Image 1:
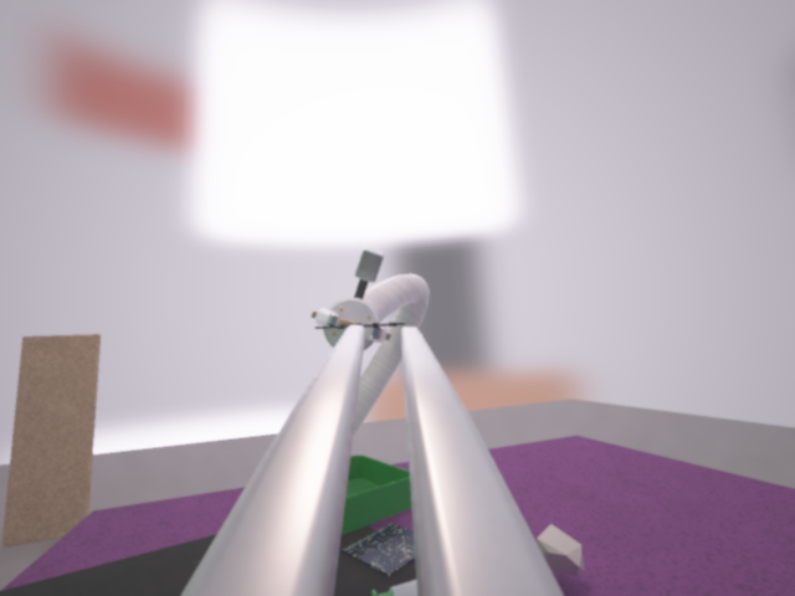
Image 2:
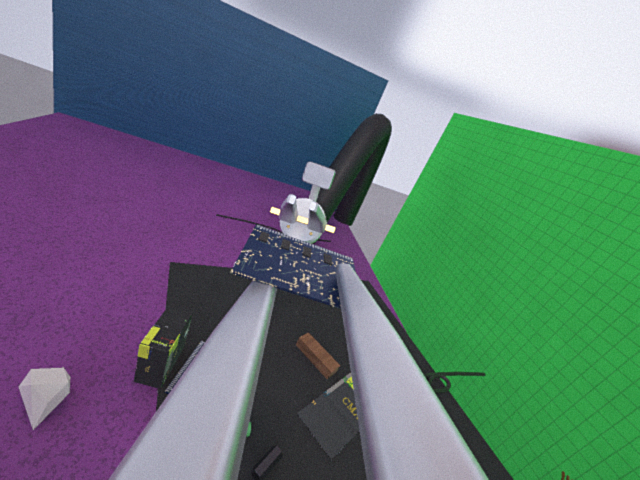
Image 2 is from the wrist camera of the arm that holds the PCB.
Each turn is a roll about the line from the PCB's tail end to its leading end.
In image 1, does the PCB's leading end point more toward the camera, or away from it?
Toward
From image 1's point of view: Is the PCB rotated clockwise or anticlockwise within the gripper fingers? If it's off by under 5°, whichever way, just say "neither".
Anticlockwise
